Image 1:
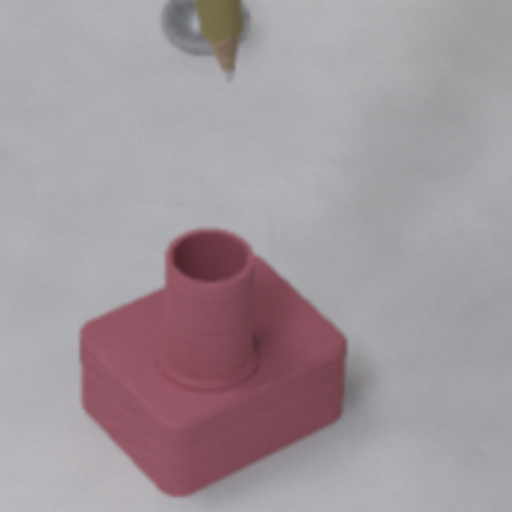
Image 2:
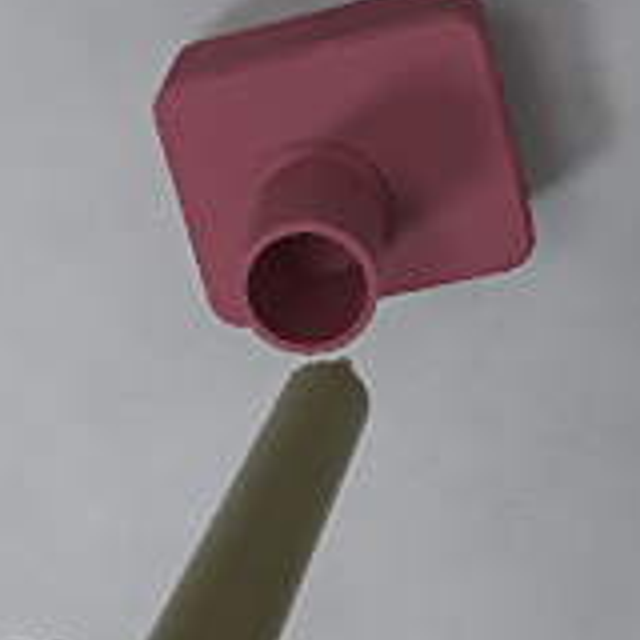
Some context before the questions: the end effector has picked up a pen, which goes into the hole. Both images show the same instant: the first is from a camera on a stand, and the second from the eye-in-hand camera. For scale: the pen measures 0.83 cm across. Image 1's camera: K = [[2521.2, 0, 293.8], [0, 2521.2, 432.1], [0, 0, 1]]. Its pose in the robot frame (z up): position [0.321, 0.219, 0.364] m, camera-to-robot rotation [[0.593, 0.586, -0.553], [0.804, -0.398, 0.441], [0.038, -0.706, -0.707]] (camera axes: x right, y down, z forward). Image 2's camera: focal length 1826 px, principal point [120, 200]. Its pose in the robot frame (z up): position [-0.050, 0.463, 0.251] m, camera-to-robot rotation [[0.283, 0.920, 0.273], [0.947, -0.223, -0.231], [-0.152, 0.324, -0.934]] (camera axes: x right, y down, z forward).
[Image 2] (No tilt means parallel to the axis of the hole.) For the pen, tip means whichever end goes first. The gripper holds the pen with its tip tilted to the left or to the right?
The tip is tilted to the right.
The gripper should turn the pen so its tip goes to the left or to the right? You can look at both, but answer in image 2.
So the tip goes to the left.
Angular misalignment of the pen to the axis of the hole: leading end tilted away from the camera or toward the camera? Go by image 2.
Away
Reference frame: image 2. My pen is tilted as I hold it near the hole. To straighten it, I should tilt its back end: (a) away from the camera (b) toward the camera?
a
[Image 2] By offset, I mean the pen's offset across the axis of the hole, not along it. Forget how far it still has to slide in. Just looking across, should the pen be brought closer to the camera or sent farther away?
farther away
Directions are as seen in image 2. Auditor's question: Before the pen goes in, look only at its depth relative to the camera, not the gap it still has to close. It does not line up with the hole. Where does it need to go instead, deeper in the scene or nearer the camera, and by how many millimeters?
Deeper in the scene, 7.2 mm
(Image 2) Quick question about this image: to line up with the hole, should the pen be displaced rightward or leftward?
It should be displaced leftward.
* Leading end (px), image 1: [230, 82]
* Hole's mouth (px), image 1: [209, 256]
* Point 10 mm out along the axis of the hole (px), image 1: [210, 216]
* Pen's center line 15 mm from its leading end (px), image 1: [220, 13]
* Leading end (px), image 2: [346, 359]
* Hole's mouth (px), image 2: [306, 289]
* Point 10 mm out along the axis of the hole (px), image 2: [301, 321]
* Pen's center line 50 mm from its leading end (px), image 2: [240, 584]
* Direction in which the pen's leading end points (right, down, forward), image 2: [0.27, -0.25, 0.93]
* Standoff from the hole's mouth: 35.3 mm
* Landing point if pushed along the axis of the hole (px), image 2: [356, 238]
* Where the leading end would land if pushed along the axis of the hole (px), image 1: [226, 228]
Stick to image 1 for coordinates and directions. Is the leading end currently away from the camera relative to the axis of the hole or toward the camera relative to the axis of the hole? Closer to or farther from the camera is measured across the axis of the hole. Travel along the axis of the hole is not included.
Away
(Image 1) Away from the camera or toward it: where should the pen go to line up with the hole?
Toward it
